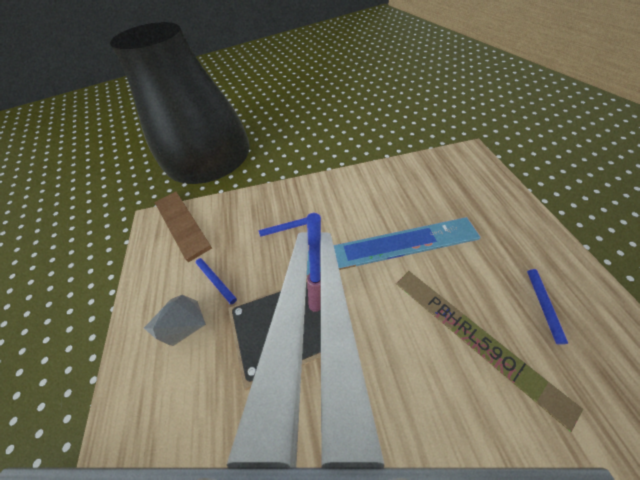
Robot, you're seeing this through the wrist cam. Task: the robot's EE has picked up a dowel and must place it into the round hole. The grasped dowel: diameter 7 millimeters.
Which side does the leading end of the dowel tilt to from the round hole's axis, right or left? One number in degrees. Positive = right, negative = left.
1

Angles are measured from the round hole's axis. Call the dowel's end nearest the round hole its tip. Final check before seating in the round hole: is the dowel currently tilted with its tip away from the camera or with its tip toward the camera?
It is tilted with its tip 3° toward the camera.

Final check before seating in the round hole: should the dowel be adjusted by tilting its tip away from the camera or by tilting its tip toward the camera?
It should be adjusted by tilting its tip 3° away from the camera.

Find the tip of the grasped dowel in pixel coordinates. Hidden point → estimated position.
(315, 277)

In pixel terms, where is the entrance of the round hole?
(315, 278)

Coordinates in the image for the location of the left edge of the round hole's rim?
(309, 278)

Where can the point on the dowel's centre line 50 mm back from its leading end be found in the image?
(314, 228)

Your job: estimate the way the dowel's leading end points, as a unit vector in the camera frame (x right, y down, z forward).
[0.00, 0.62, 0.78]

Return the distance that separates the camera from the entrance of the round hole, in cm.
17.5 cm

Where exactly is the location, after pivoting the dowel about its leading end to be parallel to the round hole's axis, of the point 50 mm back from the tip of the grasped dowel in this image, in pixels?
(315, 232)

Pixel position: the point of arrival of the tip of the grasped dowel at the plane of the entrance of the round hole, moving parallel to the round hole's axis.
(315, 277)
